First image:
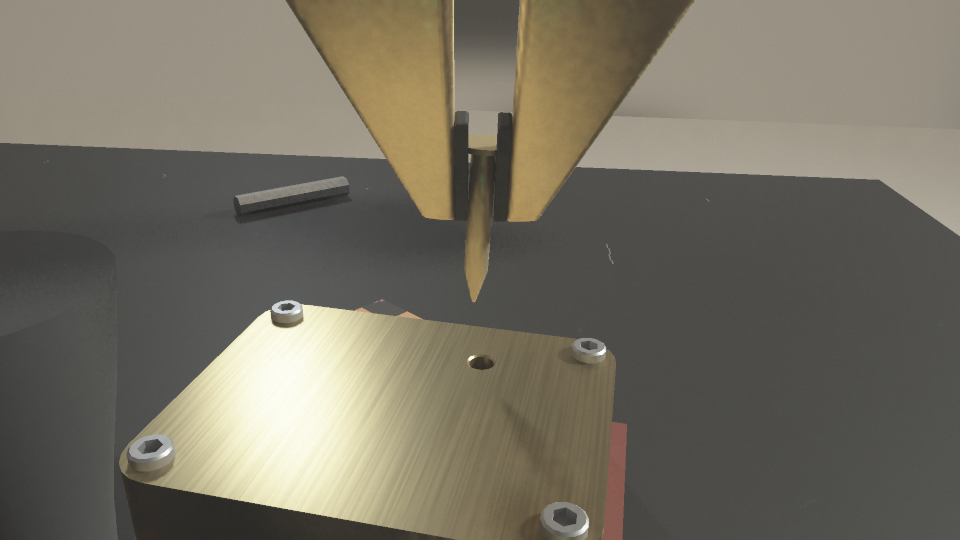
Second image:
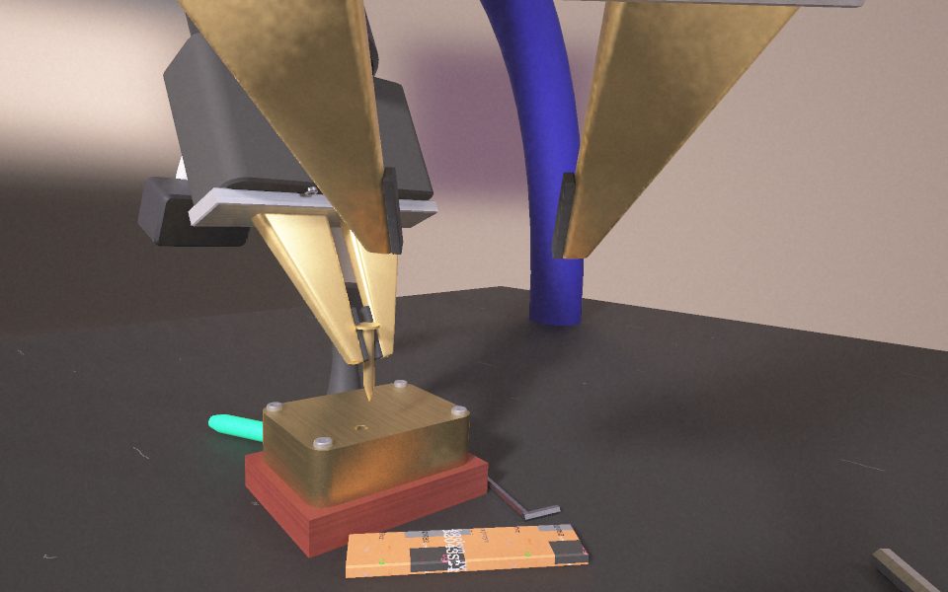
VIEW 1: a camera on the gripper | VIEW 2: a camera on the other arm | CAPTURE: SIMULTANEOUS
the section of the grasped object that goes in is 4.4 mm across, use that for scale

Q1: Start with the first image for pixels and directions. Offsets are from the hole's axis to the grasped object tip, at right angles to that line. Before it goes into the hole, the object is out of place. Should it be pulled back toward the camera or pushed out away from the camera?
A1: Pulled back
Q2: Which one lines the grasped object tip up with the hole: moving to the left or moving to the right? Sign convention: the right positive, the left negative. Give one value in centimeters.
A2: 0.18
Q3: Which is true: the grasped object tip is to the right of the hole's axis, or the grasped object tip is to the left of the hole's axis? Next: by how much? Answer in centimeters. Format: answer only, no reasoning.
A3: 0.18 cm left
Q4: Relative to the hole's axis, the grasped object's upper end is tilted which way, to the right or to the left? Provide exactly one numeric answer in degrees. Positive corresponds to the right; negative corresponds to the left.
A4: 2
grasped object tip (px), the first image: (473, 301)
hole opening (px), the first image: (481, 362)
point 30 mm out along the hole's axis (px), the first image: (485, 215)
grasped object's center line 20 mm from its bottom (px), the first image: (480, 201)
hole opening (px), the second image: (360, 427)
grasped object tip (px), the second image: (369, 400)
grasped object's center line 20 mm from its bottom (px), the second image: (368, 351)
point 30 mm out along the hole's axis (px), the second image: (361, 354)
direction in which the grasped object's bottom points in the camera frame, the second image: [-0.01, 0.99, 0.16]
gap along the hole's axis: 1.15 cm
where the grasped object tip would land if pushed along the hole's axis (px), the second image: (369, 428)
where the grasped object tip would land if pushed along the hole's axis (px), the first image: (472, 353)
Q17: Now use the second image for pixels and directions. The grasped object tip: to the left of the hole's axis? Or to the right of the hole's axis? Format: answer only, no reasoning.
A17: right
